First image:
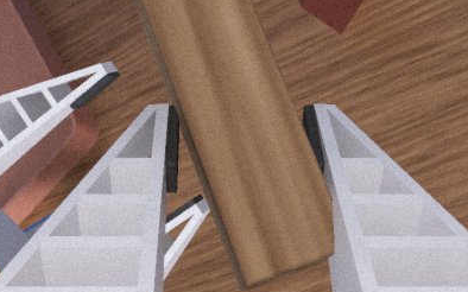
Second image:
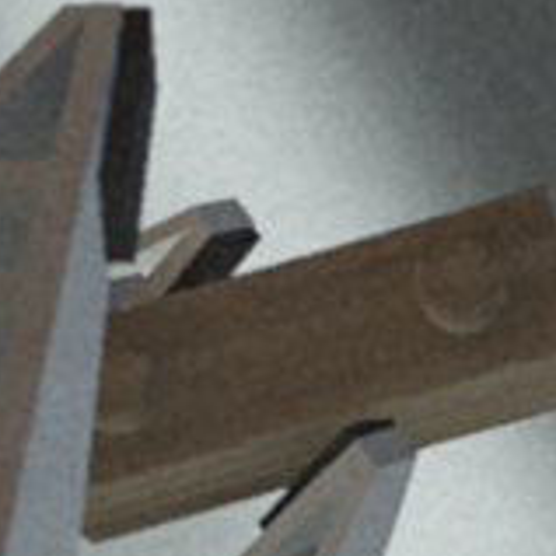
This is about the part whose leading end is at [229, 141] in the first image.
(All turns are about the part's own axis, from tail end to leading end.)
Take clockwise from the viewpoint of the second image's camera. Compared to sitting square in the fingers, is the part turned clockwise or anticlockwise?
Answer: clockwise
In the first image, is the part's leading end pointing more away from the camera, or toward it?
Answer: away
